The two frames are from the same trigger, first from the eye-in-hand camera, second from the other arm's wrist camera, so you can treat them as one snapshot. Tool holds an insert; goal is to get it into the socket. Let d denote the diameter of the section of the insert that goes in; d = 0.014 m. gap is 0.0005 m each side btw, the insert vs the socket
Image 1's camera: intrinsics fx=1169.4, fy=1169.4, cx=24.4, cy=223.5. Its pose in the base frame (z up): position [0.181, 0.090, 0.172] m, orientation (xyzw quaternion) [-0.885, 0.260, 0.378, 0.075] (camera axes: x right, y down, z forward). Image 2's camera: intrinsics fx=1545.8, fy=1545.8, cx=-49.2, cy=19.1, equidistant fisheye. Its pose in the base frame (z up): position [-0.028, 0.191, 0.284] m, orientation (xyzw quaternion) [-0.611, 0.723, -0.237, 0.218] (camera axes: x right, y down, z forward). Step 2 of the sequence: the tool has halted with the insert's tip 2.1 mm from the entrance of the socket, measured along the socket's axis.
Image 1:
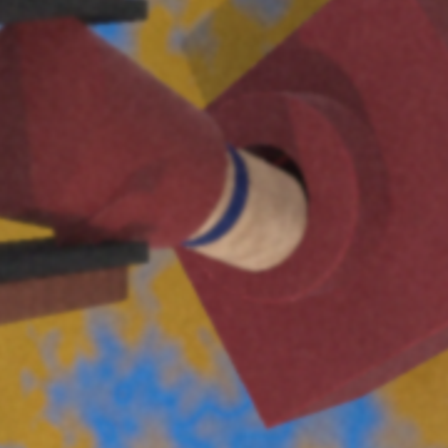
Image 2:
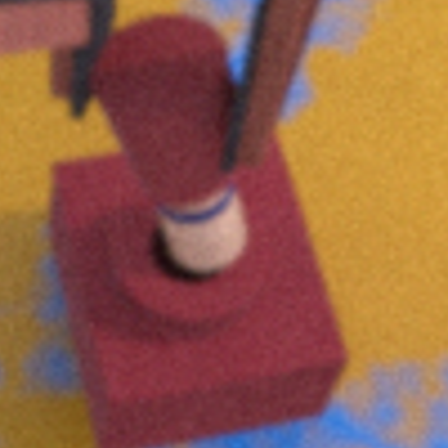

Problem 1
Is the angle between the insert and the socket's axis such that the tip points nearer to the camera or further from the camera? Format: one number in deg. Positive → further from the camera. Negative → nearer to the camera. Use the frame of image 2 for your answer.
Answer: -3
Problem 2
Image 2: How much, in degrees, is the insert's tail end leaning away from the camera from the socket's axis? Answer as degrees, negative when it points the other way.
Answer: 3
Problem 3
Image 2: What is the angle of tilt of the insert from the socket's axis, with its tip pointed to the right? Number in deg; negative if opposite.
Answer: 17
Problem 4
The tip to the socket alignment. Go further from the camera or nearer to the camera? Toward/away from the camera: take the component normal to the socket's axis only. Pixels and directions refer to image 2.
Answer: nearer
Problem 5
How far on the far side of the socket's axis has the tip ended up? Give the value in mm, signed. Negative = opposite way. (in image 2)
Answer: 1.3
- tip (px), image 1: (262, 220)
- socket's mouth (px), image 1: (260, 198)
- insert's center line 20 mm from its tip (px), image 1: (175, 181)
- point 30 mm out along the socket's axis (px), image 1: (116, 210)
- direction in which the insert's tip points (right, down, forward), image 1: [0.67, 0.23, 0.70]
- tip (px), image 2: (208, 240)
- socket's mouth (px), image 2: (189, 248)
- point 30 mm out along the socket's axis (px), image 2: (208, 160)
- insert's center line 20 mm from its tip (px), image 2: (189, 173)
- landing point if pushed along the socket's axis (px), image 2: (207, 245)
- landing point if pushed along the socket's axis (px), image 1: (271, 219)
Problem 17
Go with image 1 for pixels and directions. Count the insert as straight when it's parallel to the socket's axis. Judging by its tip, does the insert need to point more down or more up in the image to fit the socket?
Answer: up
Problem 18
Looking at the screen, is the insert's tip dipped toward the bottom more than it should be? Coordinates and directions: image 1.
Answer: Yes
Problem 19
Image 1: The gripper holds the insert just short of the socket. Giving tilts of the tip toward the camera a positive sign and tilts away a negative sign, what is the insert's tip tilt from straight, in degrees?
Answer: -3°
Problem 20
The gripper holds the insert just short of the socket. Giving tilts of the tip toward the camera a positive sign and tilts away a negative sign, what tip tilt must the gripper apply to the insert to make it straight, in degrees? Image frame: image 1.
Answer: +3°
